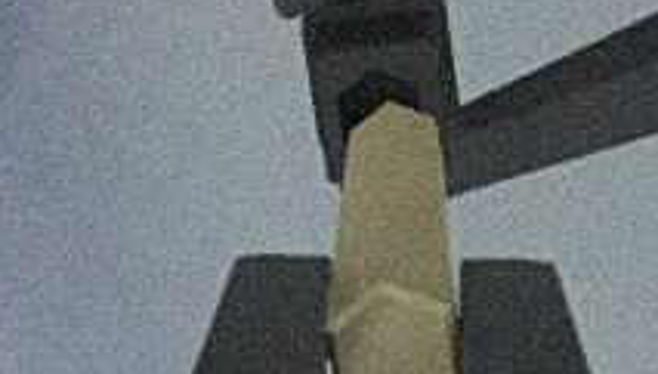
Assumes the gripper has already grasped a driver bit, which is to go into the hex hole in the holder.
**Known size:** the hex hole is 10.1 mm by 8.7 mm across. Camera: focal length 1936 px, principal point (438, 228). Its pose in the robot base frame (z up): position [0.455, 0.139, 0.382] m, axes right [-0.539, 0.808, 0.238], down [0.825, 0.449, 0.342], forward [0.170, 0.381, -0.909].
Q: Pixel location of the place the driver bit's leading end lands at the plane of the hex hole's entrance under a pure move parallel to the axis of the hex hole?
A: (397, 106)
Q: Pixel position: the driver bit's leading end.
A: (396, 148)
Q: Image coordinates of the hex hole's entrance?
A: (380, 113)
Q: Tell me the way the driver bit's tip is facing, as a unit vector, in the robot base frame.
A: [-0.02, 0.25, -0.97]
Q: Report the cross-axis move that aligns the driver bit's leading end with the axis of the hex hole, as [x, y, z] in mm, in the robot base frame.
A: [1.6, -1.0, -0.4]
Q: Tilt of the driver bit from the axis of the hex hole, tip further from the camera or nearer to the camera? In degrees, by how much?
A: further, 7 degrees
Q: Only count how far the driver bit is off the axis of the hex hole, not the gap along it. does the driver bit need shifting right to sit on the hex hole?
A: no
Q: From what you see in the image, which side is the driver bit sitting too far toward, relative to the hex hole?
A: The right
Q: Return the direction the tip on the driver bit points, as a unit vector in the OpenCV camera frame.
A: [-0.02, -0.24, 0.97]
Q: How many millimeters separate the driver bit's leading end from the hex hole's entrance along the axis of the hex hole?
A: 14 mm
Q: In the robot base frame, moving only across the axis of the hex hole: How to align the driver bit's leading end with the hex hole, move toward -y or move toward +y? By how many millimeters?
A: -y, 1 mm
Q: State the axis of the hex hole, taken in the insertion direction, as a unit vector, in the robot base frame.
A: [-0.12, 0.19, -0.98]
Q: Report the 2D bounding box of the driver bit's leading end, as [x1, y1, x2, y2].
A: [357, 108, 435, 187]
